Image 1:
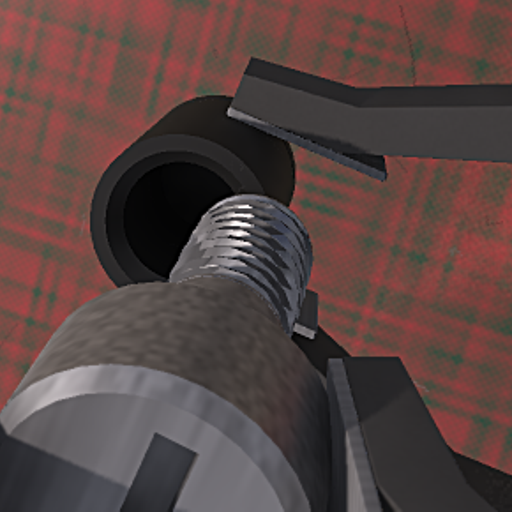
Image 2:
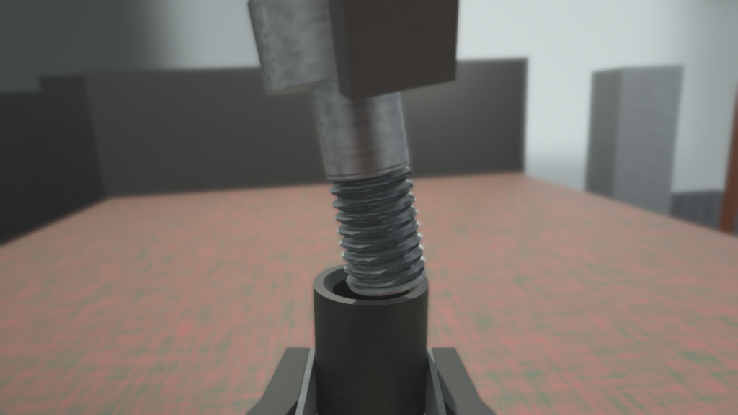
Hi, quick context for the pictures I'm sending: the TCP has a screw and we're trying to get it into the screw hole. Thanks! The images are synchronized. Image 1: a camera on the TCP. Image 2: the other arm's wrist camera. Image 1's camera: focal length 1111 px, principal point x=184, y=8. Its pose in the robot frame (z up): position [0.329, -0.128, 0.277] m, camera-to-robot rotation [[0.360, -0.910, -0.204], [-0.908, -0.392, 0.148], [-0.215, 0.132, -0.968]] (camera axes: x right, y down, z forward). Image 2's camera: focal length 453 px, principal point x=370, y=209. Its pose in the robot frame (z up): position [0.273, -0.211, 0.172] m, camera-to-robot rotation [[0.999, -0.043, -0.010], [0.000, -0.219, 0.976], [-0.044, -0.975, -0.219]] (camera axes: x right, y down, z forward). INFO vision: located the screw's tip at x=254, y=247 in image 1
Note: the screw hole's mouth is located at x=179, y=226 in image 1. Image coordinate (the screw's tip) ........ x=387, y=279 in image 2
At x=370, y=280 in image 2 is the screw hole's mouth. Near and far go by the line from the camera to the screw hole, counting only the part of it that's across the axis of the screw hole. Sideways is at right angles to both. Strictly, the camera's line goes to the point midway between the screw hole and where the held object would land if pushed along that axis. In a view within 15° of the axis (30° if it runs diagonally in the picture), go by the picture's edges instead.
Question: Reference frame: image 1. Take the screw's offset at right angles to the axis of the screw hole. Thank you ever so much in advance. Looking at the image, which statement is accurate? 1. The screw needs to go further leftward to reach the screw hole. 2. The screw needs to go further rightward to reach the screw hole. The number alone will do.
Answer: 1
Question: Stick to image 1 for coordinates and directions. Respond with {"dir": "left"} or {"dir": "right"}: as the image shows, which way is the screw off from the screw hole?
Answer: {"dir": "right"}
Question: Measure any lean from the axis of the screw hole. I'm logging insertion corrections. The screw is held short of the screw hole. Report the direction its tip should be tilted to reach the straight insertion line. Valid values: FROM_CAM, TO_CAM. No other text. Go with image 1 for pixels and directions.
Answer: FROM_CAM
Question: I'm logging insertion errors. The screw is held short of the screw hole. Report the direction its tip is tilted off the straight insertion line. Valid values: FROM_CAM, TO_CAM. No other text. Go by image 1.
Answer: TO_CAM
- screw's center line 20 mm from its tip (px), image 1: x=221, y=327
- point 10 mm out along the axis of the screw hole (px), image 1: x=163, y=248
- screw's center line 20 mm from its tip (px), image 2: x=370, y=179
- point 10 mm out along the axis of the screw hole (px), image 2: x=370, y=236
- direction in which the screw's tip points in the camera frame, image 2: [0.17, 0.96, 0.23]
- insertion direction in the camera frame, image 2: [0.00, 0.98, 0.22]
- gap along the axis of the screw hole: 4.3 mm
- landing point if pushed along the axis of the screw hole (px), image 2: x=387, y=300
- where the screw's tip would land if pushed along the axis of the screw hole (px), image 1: x=258, y=237
